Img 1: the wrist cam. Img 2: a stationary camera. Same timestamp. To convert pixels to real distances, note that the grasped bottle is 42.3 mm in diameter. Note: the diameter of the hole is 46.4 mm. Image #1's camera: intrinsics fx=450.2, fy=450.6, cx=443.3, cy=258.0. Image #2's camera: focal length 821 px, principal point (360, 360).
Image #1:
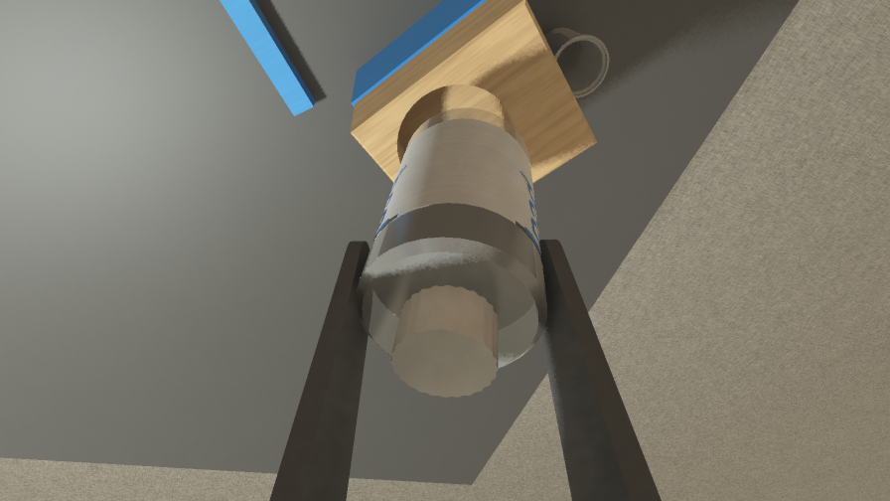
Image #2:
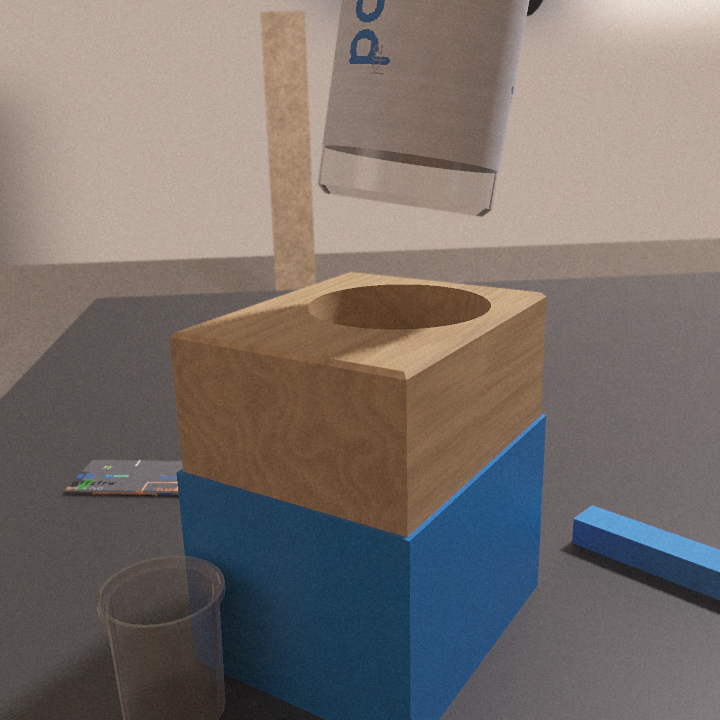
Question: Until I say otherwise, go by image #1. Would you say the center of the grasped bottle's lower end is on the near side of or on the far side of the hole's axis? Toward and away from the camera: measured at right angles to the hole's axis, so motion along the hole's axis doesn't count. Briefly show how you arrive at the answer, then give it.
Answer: Image #1: leading end at (466, 166), hole at (456, 145)
Image #2: leading end at (403, 205), hole at (398, 304)
Let g be the gap along the axis, d the offset away from image #1's camera, and s the offset to the right in image #1
s ≈ 0.9 mm
In image #1 it looks 7.7 mm out along the axis: 0.41 g + 0.91 d - 0.01 s = 7.7
In image #2 it looks 23.9 mm out along the axis: 0.97 g + 0.17 d - 0.17 s = 23.9
Solving: g = 25.3 mm, d = -2.9 mm
So: Near side
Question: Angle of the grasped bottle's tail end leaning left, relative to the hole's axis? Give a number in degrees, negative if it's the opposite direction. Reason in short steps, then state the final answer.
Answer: Leading end at (466, 166)
50 mm back along its center line: (456, 259)
If it were straight, that would be at (496, 252)
The difference has a component of 40.4 px left
At about 3.95 px/mm, that's 40.4 / 3.95 = 10.2 mm
Its tail end leans asin(10.2 / 50) = 12° that way, so its leading end points right
So: 12
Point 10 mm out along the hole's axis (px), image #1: (460, 156)
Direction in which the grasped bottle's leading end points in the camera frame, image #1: [0.09, -0.63, 0.77]
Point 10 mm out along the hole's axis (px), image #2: (398, 265)
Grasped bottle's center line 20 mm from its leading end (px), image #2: (416, 119)
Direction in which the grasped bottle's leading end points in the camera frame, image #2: [-0.15, 0.97, 0.19]
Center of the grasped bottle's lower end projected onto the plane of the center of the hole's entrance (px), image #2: (404, 307)
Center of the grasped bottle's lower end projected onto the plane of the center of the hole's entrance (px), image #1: (456, 138)
